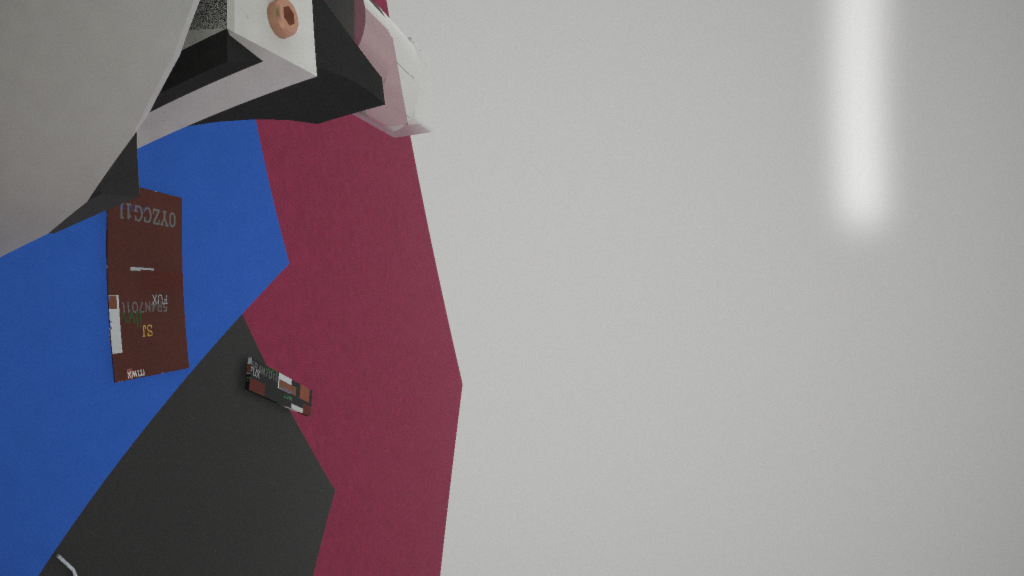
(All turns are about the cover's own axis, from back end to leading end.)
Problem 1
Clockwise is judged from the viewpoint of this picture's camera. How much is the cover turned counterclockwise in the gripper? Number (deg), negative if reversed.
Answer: -4

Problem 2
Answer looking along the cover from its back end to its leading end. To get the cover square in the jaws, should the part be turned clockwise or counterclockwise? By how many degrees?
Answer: counterclockwise, 4 degrees

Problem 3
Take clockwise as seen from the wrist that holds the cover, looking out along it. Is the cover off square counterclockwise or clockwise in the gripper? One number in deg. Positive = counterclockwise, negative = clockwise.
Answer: -4

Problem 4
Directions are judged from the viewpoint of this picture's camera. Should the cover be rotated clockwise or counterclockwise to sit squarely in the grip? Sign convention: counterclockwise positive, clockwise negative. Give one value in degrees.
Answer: 4
